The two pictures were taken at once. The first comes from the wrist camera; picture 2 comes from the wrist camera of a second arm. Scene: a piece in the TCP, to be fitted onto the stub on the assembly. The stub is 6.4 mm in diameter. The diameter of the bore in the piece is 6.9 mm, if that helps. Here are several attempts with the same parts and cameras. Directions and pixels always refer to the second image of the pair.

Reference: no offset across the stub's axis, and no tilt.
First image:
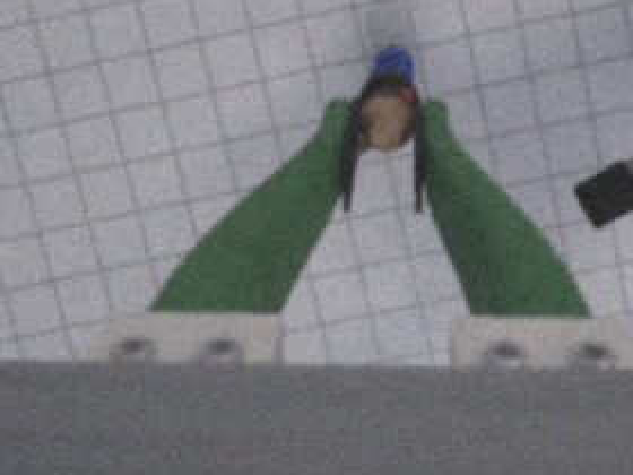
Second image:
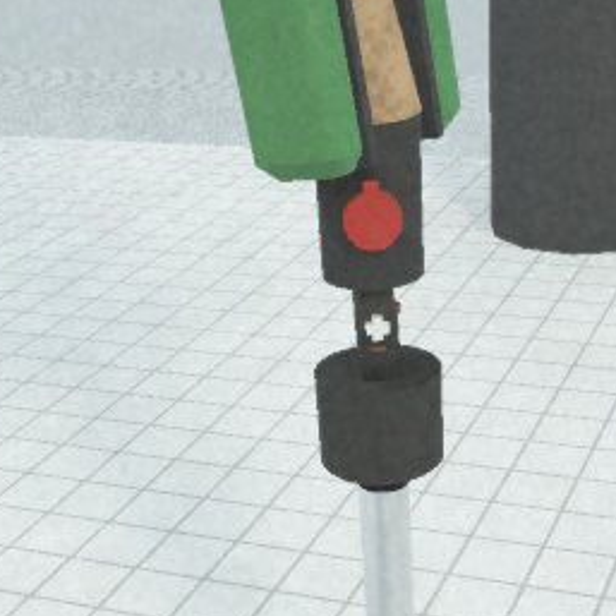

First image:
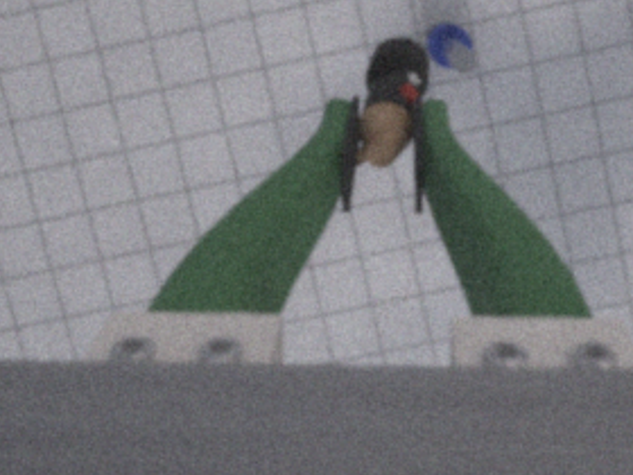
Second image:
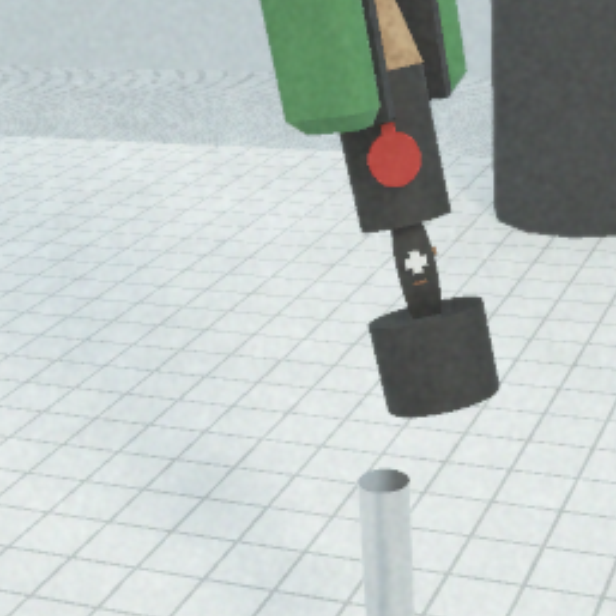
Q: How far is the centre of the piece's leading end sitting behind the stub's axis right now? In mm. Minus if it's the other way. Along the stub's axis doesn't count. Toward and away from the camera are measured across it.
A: 14.0
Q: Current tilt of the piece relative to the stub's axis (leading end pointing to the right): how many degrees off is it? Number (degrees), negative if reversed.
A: 10
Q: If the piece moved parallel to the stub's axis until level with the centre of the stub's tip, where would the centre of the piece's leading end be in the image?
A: [444, 428]

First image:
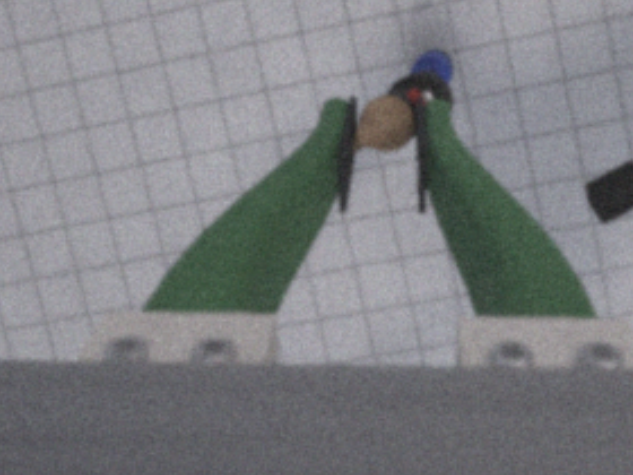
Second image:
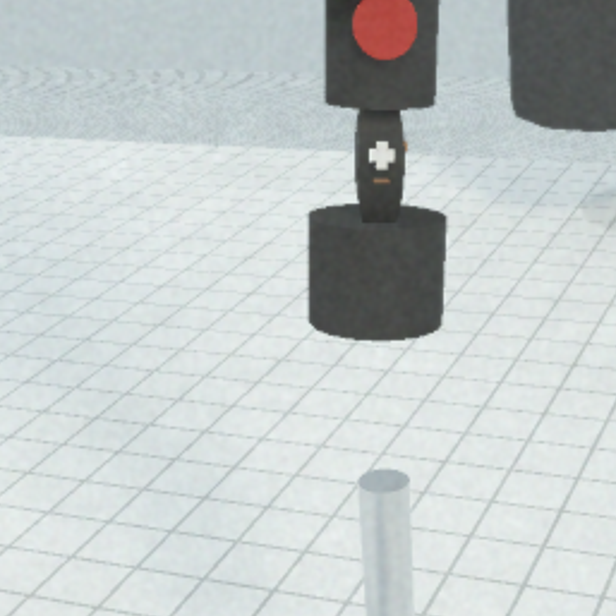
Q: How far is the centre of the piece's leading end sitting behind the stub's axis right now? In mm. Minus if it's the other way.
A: -4.4
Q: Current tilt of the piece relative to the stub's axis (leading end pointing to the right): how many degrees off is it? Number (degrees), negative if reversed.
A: -4
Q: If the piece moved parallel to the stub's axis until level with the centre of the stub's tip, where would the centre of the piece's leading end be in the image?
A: [383, 497]

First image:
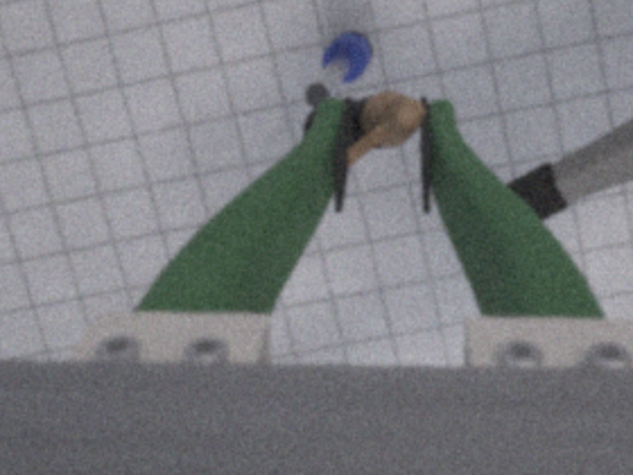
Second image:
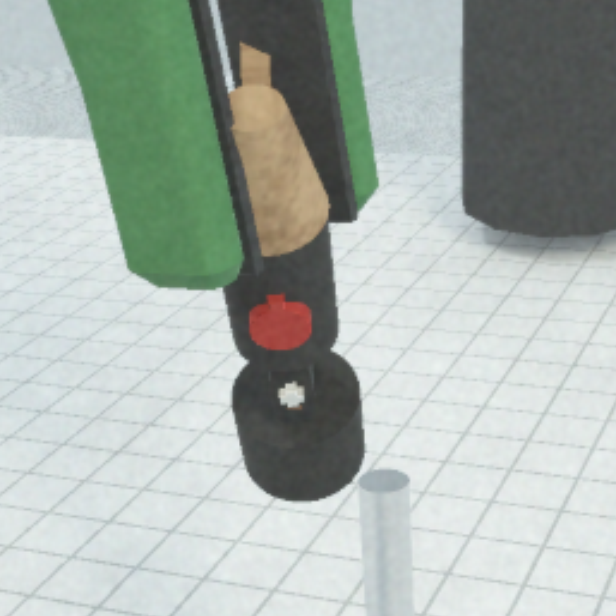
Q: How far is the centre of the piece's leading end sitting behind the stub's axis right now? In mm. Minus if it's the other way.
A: 2.0
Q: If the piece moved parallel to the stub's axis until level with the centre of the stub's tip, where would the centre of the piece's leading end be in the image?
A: [306, 478]
